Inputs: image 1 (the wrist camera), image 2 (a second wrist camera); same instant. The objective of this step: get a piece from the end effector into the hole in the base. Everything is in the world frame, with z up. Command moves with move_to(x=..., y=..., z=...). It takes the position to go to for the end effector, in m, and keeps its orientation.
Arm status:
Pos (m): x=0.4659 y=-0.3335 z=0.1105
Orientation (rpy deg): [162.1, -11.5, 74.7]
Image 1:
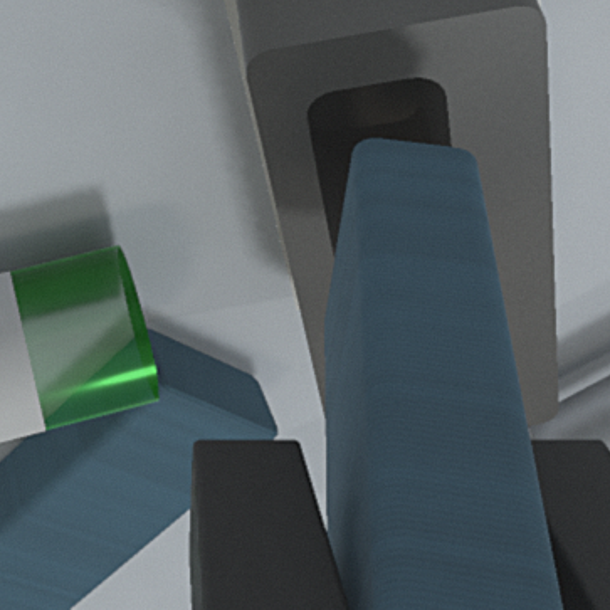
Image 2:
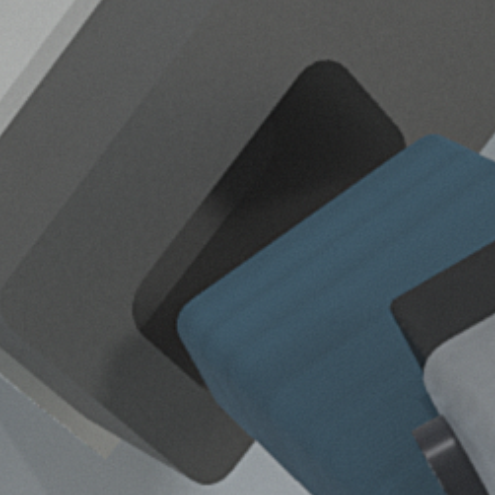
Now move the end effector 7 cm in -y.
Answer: move_to(x=0.4659, y=-0.4035, z=0.1105)
